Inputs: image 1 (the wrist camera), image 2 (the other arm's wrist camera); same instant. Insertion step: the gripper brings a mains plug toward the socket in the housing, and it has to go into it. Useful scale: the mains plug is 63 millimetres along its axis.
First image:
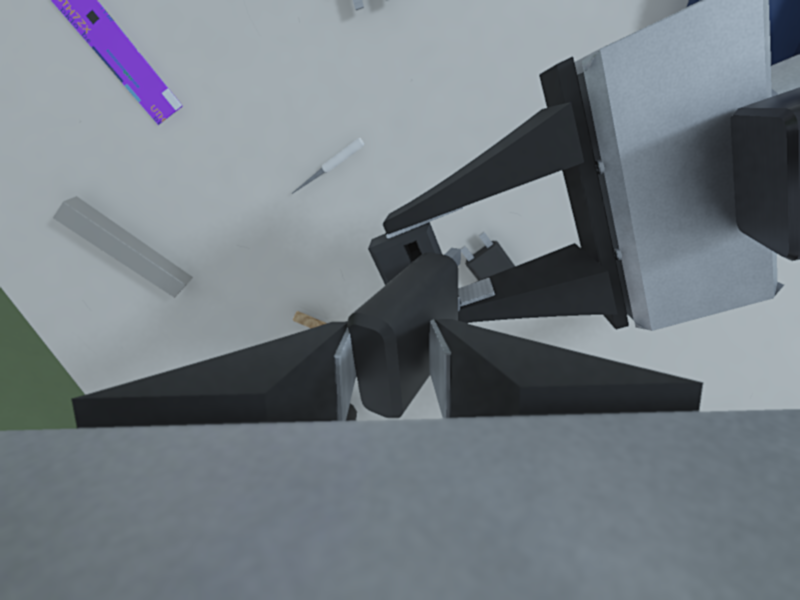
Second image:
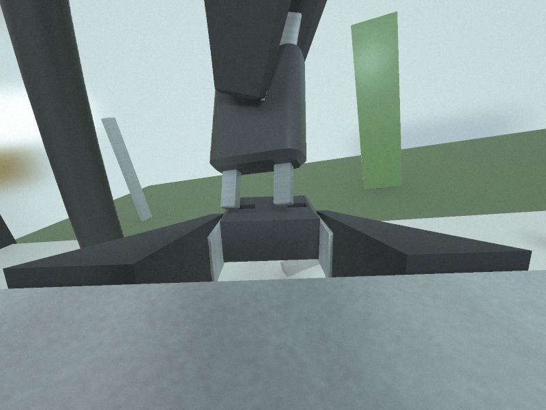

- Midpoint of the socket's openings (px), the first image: (423, 274)
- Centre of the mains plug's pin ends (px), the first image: (456, 279)
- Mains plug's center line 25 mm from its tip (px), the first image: (430, 308)
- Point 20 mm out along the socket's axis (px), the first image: (425, 292)
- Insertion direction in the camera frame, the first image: [0.02, -0.39, 0.92]
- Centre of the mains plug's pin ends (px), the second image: (255, 206)
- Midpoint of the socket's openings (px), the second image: (271, 205)
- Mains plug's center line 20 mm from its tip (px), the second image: (257, 157)
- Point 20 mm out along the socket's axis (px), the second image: (269, 158)
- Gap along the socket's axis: 3.8 mm
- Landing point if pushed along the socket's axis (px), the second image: (256, 216)
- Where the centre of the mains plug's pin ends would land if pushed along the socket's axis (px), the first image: (455, 276)

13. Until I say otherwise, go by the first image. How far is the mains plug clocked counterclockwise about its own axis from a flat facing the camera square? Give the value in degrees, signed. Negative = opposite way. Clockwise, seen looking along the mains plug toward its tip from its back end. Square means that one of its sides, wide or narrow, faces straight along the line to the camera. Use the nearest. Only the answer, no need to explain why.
35

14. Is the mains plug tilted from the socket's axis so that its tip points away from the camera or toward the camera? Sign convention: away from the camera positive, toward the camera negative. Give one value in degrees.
-1

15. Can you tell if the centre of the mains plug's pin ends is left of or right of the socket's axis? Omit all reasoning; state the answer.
Right

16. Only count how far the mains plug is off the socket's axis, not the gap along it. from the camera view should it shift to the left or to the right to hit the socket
to the left

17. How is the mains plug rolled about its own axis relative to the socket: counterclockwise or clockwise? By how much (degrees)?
Clockwise, 21 degrees

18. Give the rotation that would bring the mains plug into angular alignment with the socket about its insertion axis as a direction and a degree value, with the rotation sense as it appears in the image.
anticlockwise 21 deg

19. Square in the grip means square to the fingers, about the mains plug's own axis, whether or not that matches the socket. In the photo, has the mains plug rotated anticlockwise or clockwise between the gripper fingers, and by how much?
It has rotated 4° anticlockwise between the fingers.

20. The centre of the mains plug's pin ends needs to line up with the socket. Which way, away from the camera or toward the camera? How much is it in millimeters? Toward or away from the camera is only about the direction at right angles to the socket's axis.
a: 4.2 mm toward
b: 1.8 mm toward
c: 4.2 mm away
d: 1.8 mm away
a

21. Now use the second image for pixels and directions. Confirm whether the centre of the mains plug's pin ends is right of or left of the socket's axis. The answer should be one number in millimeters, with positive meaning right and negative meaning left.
-6.1

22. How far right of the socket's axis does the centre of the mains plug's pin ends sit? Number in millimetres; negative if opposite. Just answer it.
-6.1
